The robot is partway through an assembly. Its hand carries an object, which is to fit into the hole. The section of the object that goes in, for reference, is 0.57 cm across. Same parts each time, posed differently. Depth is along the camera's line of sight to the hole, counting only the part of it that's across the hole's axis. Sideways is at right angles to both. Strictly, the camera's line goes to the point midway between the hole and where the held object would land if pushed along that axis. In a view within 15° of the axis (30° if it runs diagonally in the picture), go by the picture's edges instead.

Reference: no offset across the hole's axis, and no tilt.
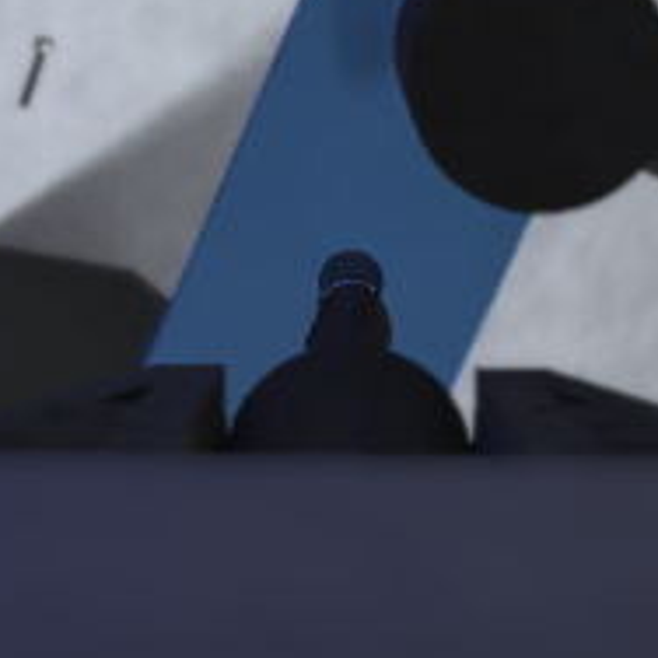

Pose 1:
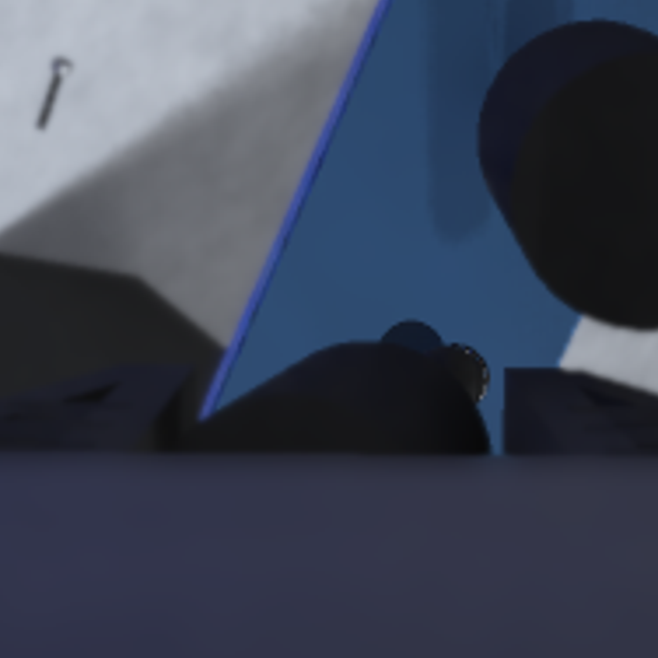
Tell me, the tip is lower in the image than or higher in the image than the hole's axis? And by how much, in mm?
0 mm
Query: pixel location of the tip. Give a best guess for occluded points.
(457, 376)
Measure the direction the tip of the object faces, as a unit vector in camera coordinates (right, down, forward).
[0.13, -0.08, 0.99]
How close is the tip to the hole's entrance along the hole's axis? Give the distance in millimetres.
Can't tell exactly from nearly end-on: roughly 0 to 11 mm. A look from the side would settle it.

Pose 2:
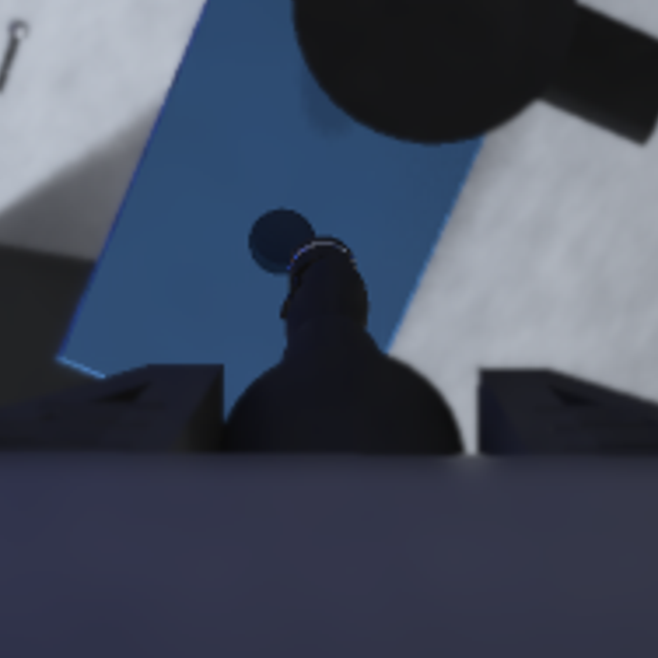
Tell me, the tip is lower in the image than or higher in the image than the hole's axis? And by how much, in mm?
1 mm lower
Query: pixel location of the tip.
(321, 265)
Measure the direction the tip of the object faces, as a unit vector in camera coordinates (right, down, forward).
[-0.08, -0.28, 0.96]
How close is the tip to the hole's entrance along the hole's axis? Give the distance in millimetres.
Can't tell exactly from nearly end-on: roughly 0 to 12 mm. A look from the side would settle it.

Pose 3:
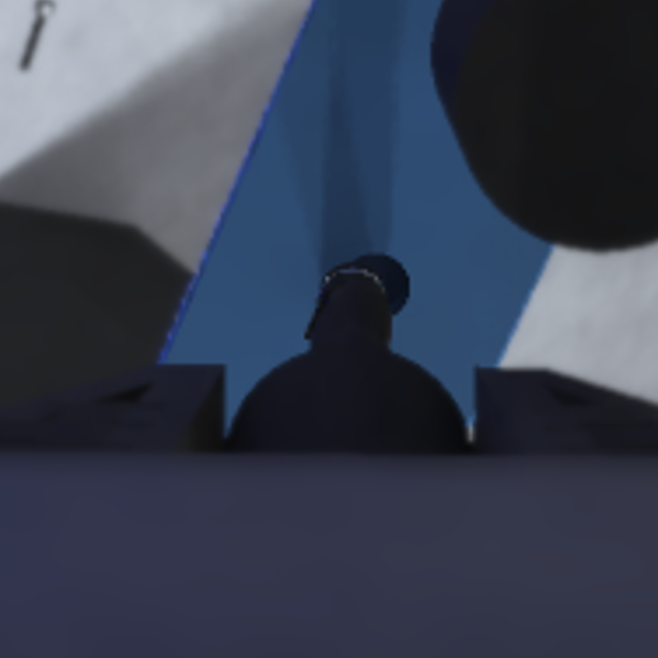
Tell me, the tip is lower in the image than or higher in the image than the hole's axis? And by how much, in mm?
0 mm
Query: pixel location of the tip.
(352, 293)
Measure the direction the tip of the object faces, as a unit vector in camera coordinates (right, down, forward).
[-0.03, -0.23, 0.97]
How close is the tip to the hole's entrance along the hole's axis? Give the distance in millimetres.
Can't tell exactly from nearly end-on: roughly 0 to 5 mm. A look from the side would settle it.

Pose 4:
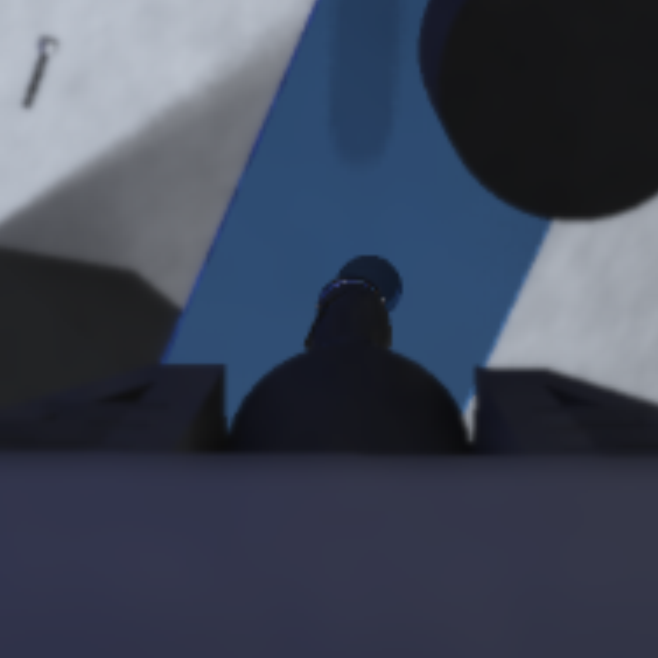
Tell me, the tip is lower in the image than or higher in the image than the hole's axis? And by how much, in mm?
0 mm
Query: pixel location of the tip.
(351, 305)
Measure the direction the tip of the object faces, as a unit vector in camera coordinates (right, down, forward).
[-0.04, -0.21, 0.98]
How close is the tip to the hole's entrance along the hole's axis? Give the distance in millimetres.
Can't tell exactly from nearly end-on: roughly 0 to 12 mm. A look from the side would settle it.

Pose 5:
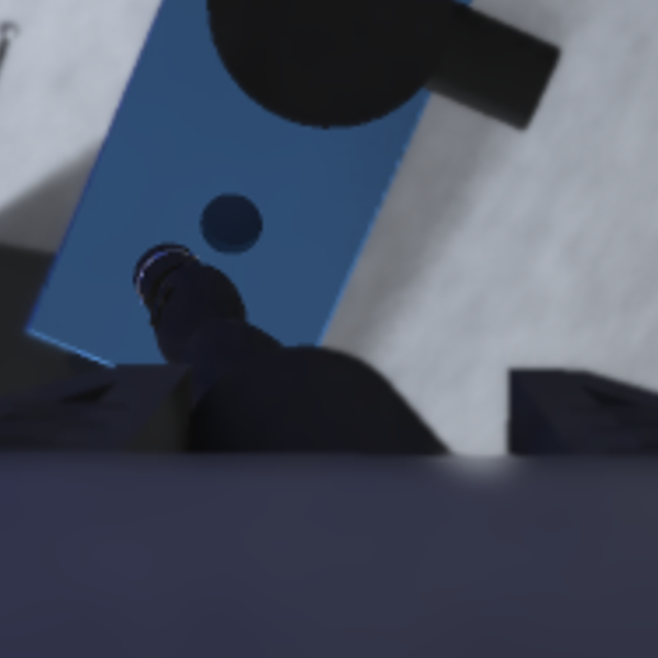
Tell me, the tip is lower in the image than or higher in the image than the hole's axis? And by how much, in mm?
0 mm
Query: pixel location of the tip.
(166, 273)
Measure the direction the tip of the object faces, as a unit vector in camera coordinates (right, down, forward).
[-0.30, -0.27, 0.92]
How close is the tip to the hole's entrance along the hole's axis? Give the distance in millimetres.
Can't tell exactly from nearly end-on: roughly 11 to 30 mm. A look from the side would settle it.

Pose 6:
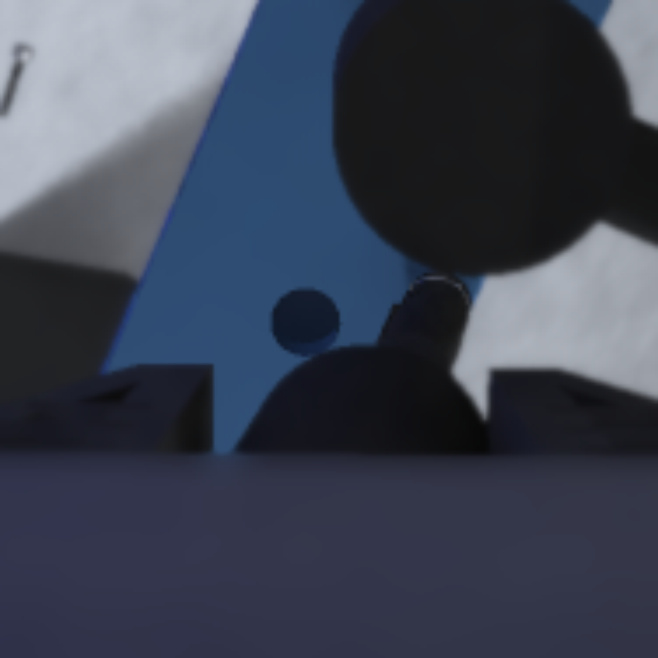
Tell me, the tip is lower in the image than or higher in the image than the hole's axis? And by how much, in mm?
2 mm higher
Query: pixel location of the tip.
(439, 302)
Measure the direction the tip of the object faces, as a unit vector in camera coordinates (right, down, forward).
[0.10, -0.22, 0.97]
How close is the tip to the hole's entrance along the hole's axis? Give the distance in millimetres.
Can't tell exactly from nearly end-on: roughly 0 to 5 mm. A look from the side would settle it.

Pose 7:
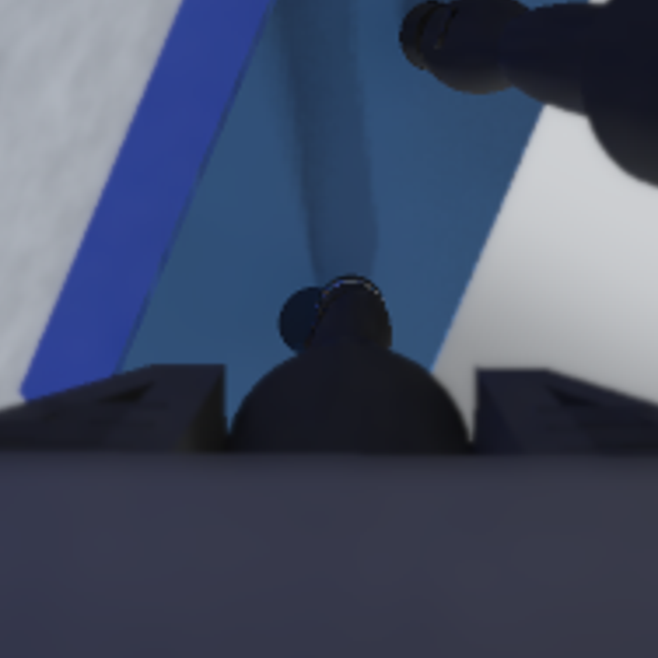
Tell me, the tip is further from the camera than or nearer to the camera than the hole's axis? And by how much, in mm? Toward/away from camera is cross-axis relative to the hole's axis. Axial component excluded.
2 mm further
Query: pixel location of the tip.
(351, 305)
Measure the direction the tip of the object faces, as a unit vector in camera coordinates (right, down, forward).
[-0.04, -0.21, 0.98]
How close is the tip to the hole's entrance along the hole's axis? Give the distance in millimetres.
1 mm
